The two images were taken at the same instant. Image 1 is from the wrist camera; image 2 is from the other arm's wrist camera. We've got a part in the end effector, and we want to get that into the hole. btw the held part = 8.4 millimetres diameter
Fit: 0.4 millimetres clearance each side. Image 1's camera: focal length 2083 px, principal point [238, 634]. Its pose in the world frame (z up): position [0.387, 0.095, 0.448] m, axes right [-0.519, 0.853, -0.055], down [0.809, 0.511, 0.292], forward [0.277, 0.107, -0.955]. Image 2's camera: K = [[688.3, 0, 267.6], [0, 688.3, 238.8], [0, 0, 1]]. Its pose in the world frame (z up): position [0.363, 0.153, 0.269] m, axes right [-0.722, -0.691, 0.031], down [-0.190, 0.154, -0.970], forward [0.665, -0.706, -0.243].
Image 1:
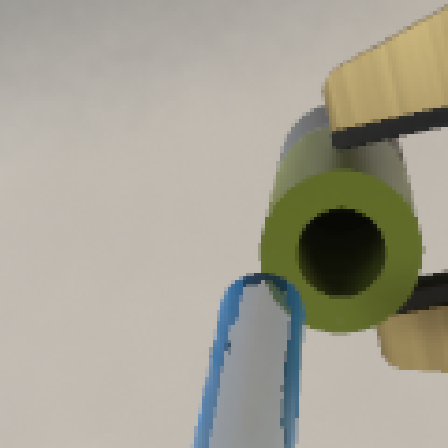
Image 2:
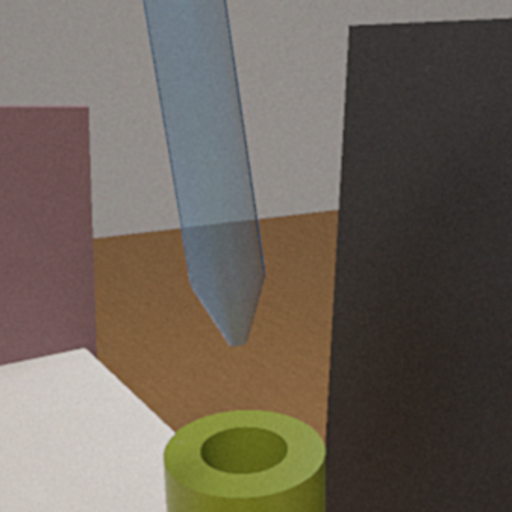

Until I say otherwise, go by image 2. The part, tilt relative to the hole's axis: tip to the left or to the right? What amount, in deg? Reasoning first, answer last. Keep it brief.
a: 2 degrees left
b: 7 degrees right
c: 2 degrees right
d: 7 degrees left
Tip at [238, 342]
30 mm back along its center line: [196, 72]
If it were straight, that would be at [230, 69]
The difference has a component of 34.3 px to the left
At about 9.69 px/mm, that's 34.3 / 9.69 = 3.5 mm
Its tail end leans asin(3.5 / 30) = 7° that way, so its tip points to the right
Final answer: b

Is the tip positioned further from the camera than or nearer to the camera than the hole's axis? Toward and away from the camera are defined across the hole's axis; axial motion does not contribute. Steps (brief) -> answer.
Tip at [238, 342], hole at [244, 449]
Gap along the axis ≈ 8.7 mm
Pushed straight in, it lands at [240, 412]
Its miss has a component of 36.5 px further from the camera
Scale that way ≈ 4.59 px/mm
Offset = 36.5 / 4.59 = 8.0 mm
Final answer: Further

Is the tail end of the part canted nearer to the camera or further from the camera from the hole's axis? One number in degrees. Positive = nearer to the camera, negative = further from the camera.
-2
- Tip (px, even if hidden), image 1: [265, 290]
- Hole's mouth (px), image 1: [341, 253]
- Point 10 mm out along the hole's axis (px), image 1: [341, 269]
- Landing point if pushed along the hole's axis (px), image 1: [268, 275]
